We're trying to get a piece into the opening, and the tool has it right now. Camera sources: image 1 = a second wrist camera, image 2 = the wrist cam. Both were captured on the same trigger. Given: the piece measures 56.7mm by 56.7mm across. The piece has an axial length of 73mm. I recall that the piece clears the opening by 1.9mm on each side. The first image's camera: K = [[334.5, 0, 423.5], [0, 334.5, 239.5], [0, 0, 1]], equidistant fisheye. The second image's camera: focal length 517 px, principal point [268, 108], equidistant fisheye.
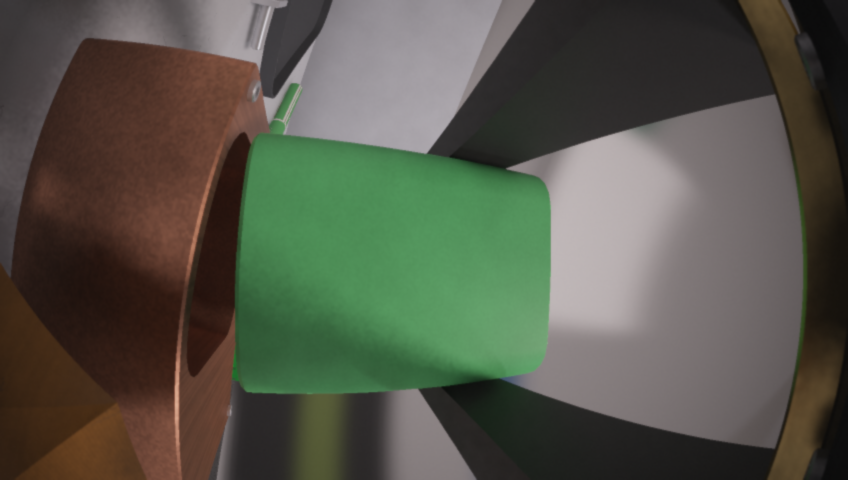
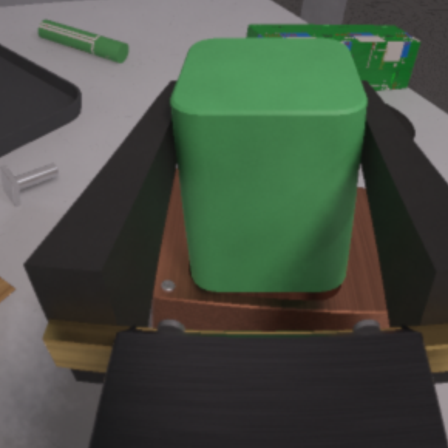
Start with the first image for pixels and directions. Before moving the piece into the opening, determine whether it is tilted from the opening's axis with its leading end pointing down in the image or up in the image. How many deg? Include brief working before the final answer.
Leading end at [254, 262]
50 mm back along its center line: [428, 271]
If it were straight, that would be at [424, 298]
The difference has a component of 27.3 px up in the image
At about 3.35 px/mm, that's 27.3 / 3.35 = 8.1 mm
Its tail end leans asin(8.1 / 50) = 9° that way, so its leading end points down in the image
Answer: 9° down

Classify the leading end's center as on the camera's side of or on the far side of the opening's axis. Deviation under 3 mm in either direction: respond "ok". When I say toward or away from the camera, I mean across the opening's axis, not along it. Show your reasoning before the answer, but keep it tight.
The first image: leading end at [254, 262], opening at [228, 254]
The second image: leading end at [268, 239], opening at [264, 242]
Let g be the gap along the axis, d the offset away from the first image's camera, and s the offset downward in the first image
s ≈ 0.4 mm
In the first image it looks 7.3 mm out along the axis: 0.98 g + 0.2 d = 7.3
In the second image it looks 1.4 mm out along the axis: 0.73 g + 0.67 d + 0.08 s = 1.4
Solving: g = 9.0 mm, d = -7.8 mm
Answer: camera's side

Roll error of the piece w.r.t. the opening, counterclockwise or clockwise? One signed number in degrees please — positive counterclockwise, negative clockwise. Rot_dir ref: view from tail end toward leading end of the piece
-3

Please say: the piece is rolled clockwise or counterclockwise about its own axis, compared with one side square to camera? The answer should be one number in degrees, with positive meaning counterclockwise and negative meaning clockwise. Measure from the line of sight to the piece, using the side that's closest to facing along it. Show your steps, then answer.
Across its leading end, its midline runs from [253, 362] to [264, 162]
Square to the camera, that would run from [253, 362] to [264, 162]
So it's rolled about 0°
Answer: 0

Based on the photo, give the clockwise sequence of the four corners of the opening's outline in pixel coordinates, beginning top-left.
[239, 116], [264, 176], [231, 330], [184, 392]

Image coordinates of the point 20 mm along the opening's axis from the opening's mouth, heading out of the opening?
[293, 270]

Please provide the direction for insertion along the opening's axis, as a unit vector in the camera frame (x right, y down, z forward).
[-0.91, -0.23, -0.35]

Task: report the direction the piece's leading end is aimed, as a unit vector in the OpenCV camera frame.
[-0.93, -0.07, -0.37]

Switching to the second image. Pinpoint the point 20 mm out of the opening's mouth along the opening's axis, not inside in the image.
[272, 206]

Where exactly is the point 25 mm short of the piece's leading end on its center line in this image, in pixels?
[268, 189]

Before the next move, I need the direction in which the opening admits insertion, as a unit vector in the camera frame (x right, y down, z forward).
[-0.16, 0.87, 0.47]

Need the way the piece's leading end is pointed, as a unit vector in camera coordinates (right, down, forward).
[0.00, 0.88, 0.48]

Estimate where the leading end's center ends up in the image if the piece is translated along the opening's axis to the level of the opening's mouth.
[265, 255]

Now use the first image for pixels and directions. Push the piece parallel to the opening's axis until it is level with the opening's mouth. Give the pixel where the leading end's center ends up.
[223, 254]
